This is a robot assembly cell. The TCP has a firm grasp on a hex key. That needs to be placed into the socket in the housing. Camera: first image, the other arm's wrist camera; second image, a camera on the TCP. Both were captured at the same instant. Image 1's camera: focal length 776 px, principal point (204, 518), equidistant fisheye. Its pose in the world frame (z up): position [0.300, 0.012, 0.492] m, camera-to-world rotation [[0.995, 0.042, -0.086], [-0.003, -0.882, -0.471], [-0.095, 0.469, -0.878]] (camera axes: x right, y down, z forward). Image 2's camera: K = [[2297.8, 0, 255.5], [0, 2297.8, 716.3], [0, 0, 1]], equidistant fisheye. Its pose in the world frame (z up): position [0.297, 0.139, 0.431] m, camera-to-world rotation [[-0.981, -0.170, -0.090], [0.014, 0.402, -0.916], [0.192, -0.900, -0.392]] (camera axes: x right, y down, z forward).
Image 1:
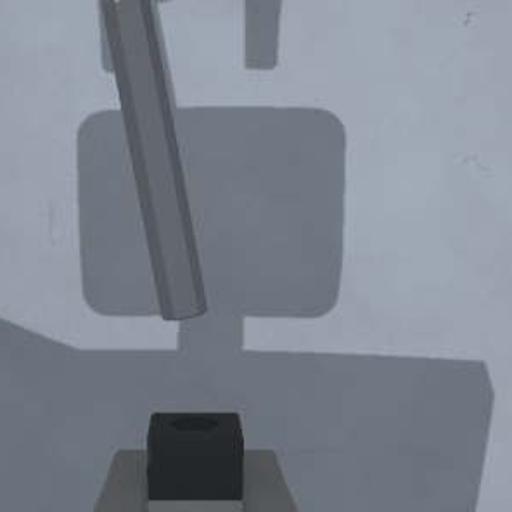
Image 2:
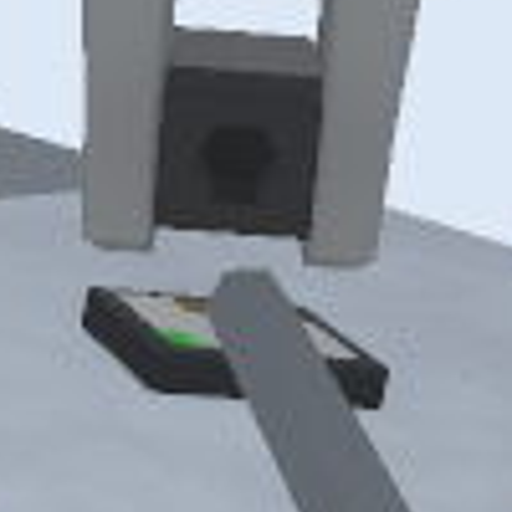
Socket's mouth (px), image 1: (195, 423)
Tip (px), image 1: (185, 316)
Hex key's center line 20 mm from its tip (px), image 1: (156, 162)
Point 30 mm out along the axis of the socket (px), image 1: (195, 175)
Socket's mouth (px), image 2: (237, 164)
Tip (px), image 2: (246, 303)
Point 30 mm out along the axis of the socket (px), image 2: (233, 287)
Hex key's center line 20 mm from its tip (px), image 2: (304, 414)
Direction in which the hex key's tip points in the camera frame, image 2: [-0.17, -0.49, 0.85]
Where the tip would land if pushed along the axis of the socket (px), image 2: (246, 253)
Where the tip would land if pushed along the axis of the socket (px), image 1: (185, 409)

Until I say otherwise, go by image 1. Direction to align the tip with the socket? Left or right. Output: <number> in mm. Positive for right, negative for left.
1.2

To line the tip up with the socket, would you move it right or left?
Right

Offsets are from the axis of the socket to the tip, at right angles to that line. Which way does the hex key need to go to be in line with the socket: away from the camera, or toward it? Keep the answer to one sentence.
It needs to go toward the camera.

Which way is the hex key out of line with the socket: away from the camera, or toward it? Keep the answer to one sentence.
It is out of line away from the camera.

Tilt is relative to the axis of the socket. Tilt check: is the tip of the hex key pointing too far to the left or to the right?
right

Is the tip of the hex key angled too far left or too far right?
Too far right

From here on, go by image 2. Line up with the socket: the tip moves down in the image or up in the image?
Up

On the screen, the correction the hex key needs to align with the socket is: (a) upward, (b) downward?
(a) upward
